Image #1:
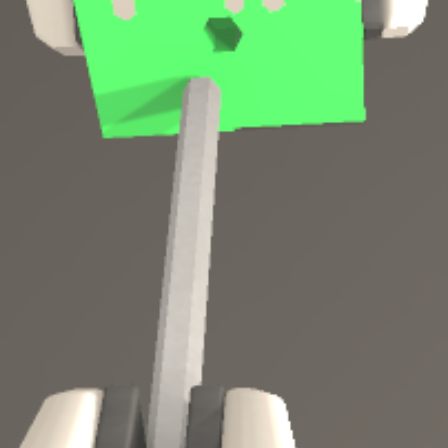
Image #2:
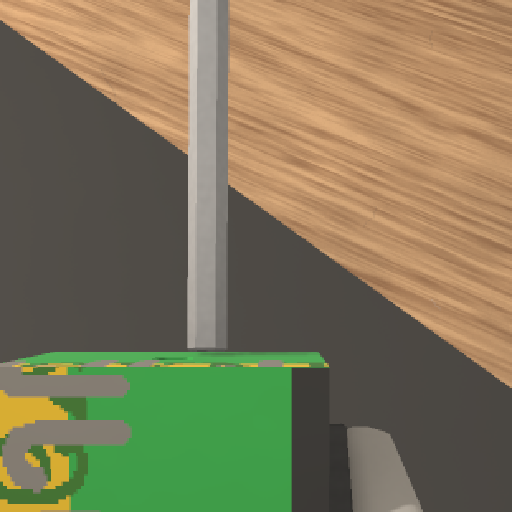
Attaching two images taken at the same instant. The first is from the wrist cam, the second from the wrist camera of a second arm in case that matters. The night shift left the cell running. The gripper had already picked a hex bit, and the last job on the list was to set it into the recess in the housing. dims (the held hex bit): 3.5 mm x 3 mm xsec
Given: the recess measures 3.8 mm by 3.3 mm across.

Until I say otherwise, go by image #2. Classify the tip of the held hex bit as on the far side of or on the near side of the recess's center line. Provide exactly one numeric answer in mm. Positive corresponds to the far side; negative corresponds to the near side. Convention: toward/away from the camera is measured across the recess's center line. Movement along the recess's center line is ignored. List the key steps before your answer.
Image #2: tip at x=207, y=351, recess at x=173, y=358
Image #1: tip at x=202, y=89, recess at x=221, y=34
Let g be the gap along the axis, d the offset away from image #2's camera, and s the offset to the right in image #2
s ≈ 2.9 mm
In image #2 it looks 0.6 mm out along the axis: 1.0 g + 0.07 d = 0.6
In image #1 it looks 4.9 mm out along the axis: 0.49 g + 0.83 d + 0.27 s = 4.9
Solving: g = 0.3 mm, d = 4.8 mm
So: 4.8
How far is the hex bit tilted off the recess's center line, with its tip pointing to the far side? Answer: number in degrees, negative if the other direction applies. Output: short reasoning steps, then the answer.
Tip at x=207, y=351
20 mm back along its center line: x=208, y=124
If it were straight, that would be at x=205, y=117
The difference has a component of 5.4 px to the far side
At about 2.54 px/mm, that's 5.4 / 2.54 = 2.1 mm
Its back end leans asin(2.1 / 20) = 6° that way, so its tip points to the near side
So: -6
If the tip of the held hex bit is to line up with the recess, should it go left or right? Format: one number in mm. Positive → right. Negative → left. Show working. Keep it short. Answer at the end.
Tip at x=207, y=351, recess at x=173, y=358
Gap along the axis ≈ 0.3 mm
Pushed straight in, it lands at x=207, y=354
Its miss has a component of 33.9 px right
Scale that way ≈ 11.89 px/mm
Offset = 33.9 / 11.89 = 2.9 mm
So: -2.9
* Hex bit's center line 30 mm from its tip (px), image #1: x=179, y=349
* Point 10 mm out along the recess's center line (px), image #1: x=215, y=97
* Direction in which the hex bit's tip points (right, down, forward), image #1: [0.00, -0.76, 0.65]
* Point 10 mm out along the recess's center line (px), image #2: x=171, y=234
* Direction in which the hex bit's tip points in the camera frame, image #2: [0.00, 1.00, -0.02]
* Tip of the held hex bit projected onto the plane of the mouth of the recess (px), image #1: x=202, y=87
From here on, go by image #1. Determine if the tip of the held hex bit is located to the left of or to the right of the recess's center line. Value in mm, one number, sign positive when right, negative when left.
-1.2
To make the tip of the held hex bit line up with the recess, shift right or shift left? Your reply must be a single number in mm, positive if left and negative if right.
-1.2
